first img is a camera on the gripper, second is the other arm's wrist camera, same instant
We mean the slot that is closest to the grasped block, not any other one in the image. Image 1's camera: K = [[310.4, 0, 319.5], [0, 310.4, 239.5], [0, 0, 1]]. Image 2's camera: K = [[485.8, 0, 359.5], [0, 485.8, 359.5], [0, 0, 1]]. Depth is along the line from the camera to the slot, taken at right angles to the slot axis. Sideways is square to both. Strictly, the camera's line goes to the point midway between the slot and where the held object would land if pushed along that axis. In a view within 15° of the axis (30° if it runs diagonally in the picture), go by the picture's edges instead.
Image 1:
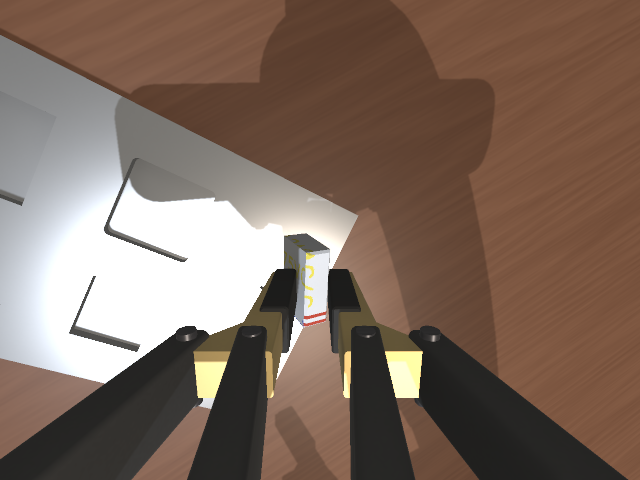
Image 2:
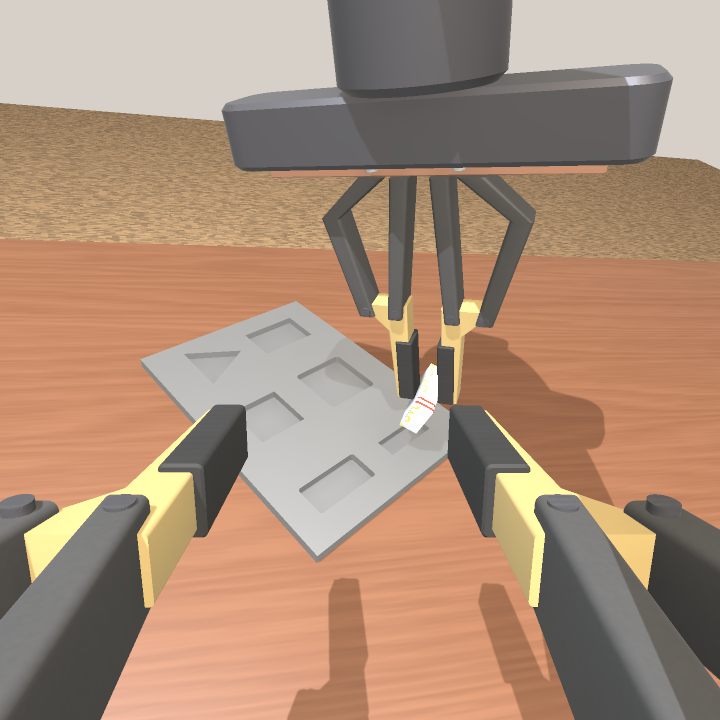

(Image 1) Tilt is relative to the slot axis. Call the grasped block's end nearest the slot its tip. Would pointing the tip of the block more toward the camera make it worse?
Yes
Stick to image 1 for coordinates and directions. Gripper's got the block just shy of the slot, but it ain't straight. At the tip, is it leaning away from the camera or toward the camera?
Toward
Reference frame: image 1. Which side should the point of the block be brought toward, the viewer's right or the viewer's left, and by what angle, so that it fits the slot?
The viewer's right, 11°
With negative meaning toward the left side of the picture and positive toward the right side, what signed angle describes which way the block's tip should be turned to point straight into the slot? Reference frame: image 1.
+11°
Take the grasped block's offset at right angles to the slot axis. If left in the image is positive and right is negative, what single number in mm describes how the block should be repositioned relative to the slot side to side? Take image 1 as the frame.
+3.3 mm
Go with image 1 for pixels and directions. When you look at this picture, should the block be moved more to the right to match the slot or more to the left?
left
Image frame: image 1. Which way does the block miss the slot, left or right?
right
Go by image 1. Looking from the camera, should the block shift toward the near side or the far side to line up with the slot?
Far side
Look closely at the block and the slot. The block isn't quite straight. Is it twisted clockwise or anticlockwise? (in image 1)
anticlockwise
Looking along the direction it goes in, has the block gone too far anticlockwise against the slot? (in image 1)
Yes
